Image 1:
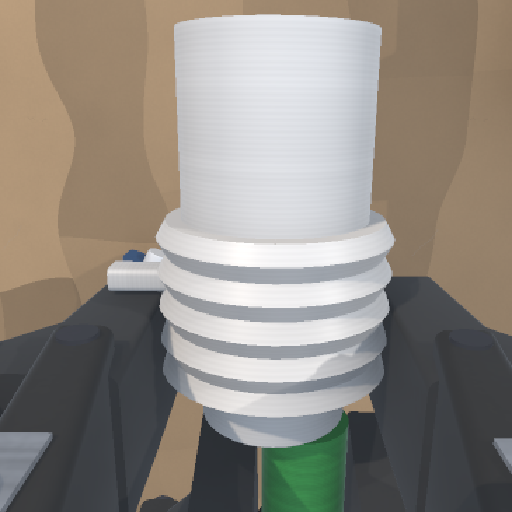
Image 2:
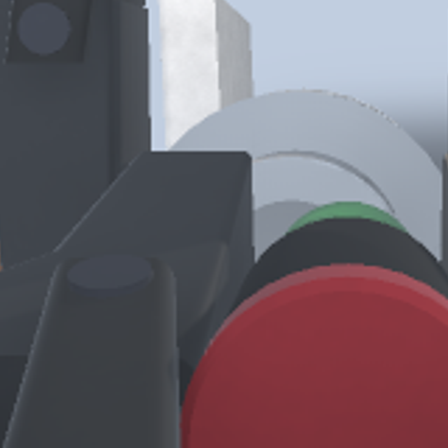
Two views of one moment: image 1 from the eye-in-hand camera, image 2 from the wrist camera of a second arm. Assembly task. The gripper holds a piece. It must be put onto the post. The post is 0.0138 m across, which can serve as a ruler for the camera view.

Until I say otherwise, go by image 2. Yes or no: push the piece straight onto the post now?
No. Move the piece 0.5 cm right. Then slide it straight on.
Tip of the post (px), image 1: [305, 417]
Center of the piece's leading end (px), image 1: [272, 406]
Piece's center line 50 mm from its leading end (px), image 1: [276, 78]
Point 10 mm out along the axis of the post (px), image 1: [306, 361]
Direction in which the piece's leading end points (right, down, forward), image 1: [-0.01, 0.96, 0.28]
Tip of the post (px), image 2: [347, 276]
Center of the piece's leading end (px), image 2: [291, 275]
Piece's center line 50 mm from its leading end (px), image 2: [310, 209]
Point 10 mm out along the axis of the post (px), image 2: [347, 257]
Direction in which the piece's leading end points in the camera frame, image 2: [0.00, 0.05, -1.00]
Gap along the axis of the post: 0.2 cm
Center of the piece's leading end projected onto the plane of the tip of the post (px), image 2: [290, 279]
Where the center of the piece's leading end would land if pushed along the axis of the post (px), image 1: [272, 416]
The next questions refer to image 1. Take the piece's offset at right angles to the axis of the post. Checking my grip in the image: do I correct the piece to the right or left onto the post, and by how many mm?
Right, 5 mm
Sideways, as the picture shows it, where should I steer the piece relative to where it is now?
Further right
